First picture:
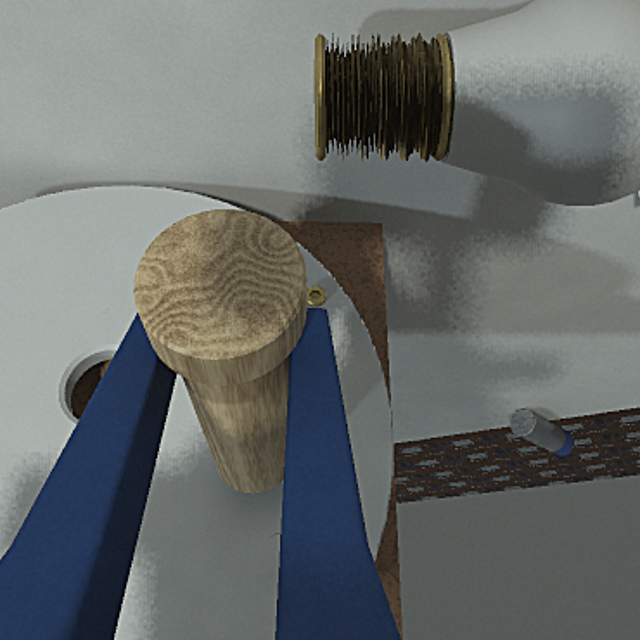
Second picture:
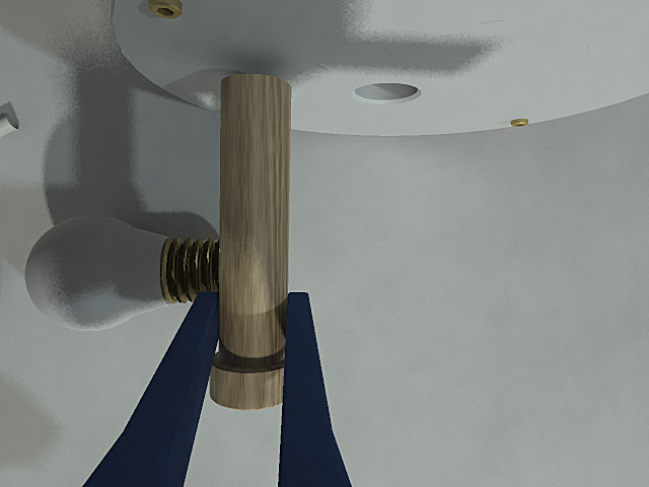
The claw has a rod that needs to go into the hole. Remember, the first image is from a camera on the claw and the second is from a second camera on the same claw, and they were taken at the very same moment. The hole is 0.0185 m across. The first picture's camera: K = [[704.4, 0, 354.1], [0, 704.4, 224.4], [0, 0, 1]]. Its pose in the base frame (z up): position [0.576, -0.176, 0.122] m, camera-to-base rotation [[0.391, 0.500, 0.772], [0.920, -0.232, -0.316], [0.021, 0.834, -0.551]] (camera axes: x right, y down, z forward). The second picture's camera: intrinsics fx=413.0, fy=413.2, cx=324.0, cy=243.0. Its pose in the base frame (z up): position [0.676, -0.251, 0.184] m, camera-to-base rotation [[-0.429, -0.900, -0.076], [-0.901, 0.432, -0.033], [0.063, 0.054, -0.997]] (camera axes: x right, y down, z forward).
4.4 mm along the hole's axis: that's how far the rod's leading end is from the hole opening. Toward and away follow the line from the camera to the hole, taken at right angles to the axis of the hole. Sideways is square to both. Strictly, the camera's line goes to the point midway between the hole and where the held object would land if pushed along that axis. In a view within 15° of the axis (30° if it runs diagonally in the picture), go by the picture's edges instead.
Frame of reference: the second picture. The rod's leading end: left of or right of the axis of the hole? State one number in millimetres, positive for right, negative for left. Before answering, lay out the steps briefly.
Tip at [256, 86], hole at [385, 94]
Gap along the axis ≈ 4.4 mm
Pushed straight in, it lands at [256, 68]
Its miss has a component of 128.6 px left
Scale that way ≈ 3.66 px/mm
Offset = 128.6 / 3.66 = 35.1 mm
Final answer: -35.1
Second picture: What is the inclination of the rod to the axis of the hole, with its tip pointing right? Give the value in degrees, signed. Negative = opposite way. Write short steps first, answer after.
Tip at [256, 86]
50 mm back along its center line: [254, 284]
If it were straight, that would be at [254, 284]
The difference has a component of 0.0 px right
At about 3.89 px/mm, that's 0.0 / 3.89 = 0.0 mm
Its back end leans asin(0.0 / 50) = 0° that way
Final answer: 0
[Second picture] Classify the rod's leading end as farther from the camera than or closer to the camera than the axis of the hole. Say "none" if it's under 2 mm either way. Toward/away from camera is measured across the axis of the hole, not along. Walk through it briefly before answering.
The second picture: tip at [256, 86], hole at [385, 94]
The first picture: tip at [254, 451], hole at [104, 385]
Let g be the gap along the axis, d the offset away from the second picture's camera, and s the offset to the right in the second picture
s ≈ -35.1 mm
In the second picture it looks -2.6 mm out along the axis: 0.96 g + 0.29 d + 0.04 s = -2.6
In the first picture it looks -30.2 mm out along the axis: 0.43 g + 0.75 d + 0.51 s = -30.2
Solving: g = 4.5 mm, d = -19.0 mm
Final answer: Closer
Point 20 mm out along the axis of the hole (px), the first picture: [82, 350]
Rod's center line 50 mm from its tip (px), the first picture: [237, 363]
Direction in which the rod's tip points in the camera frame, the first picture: [-0.06, 0.55, 0.83]
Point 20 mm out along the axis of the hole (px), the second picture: [383, 162]
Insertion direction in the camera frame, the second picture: [0.02, -1.00, -0.05]
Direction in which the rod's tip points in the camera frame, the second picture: [0.02, -1.00, -0.05]
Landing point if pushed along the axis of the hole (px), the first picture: [255, 457]
